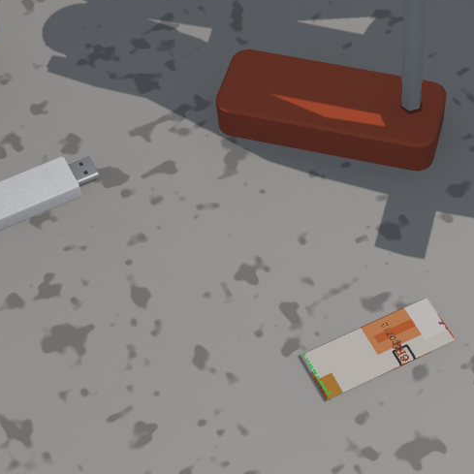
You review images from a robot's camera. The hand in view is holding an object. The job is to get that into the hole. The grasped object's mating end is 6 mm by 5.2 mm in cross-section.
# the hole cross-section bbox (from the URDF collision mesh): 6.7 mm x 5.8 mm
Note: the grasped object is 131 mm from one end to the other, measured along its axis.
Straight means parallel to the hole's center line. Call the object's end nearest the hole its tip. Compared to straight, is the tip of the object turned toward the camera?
Yes
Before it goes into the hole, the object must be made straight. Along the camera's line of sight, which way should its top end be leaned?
Toward the camera
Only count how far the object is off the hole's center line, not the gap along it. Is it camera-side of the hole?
Yes.
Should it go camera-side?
No.
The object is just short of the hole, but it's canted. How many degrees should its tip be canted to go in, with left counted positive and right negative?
+2°
